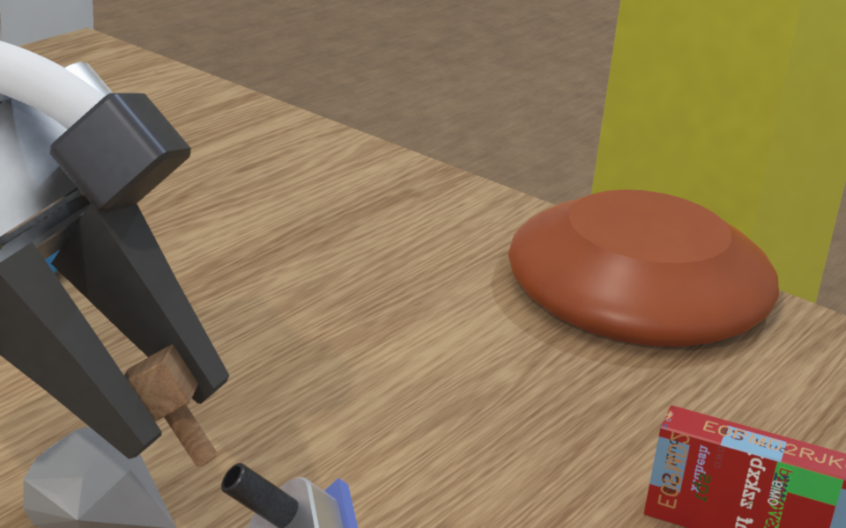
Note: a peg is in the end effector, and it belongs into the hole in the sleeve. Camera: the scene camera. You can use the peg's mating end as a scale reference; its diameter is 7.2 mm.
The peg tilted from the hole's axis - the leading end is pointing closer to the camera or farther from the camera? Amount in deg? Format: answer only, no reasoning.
closer, 8.8 degrees
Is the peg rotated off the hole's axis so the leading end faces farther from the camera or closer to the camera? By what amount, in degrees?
closer, 8.8 degrees
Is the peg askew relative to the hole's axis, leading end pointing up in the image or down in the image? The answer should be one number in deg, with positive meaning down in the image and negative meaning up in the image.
21.8
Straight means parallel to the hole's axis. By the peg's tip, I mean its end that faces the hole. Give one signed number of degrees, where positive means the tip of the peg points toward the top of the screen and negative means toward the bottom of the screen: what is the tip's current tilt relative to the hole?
-21.8
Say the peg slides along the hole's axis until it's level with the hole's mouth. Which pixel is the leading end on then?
[231, 475]
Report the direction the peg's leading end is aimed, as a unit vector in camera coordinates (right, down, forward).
[0.49, 0.84, 0.23]
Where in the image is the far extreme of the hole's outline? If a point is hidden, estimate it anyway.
[227, 473]
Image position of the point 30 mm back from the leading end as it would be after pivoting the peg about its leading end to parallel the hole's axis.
[126, 406]
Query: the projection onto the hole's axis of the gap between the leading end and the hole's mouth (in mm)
9.3 mm
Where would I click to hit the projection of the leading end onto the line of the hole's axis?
[207, 460]
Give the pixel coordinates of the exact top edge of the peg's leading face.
[217, 452]
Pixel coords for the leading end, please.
[207, 459]
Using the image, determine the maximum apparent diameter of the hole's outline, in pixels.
26 px
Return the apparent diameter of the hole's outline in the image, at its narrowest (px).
11 px
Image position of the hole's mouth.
[231, 476]
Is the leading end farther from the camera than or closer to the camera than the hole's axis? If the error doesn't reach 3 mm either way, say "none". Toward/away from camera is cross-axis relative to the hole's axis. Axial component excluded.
none
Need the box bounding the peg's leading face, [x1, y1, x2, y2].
[196, 452, 217, 467]
